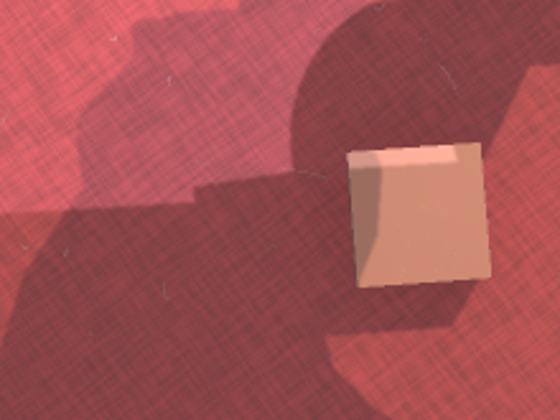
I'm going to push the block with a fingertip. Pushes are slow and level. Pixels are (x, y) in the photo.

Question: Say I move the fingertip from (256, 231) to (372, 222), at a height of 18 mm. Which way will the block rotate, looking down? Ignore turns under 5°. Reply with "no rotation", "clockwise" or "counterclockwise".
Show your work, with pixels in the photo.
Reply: In the photo, it goes mostly right.
The center of mass is at (416, 217).
The push's line passes through the center of mass.
Pushing right, through the center of mass, slides it with almost no turn.
Answer: no rotation
